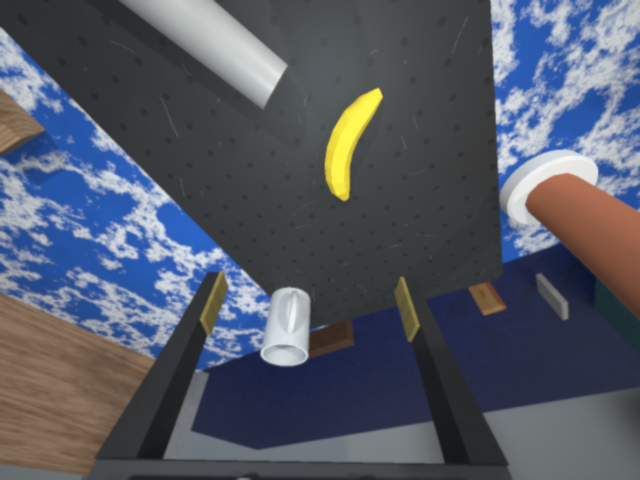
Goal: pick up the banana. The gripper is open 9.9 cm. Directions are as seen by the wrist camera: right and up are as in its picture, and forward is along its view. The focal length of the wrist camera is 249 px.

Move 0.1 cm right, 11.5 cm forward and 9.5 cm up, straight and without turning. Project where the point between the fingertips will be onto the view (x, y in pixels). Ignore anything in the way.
[316, 171]

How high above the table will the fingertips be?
2.9 cm

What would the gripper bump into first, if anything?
Nothing

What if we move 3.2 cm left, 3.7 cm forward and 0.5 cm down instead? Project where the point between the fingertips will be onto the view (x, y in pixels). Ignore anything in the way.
[270, 280]

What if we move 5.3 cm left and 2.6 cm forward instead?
[236, 275]

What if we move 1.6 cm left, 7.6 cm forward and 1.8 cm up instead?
[296, 246]

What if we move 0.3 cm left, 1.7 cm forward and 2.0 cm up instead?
[308, 246]

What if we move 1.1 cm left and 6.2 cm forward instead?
[301, 269]

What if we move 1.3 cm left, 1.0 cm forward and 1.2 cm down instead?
[292, 299]

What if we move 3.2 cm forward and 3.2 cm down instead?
[313, 319]

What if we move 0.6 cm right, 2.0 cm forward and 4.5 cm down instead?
[322, 344]
